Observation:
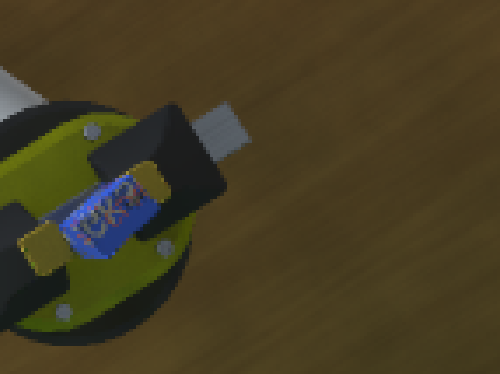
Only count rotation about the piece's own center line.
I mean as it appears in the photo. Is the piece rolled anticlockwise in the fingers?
yes
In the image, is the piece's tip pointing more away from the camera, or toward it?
toward
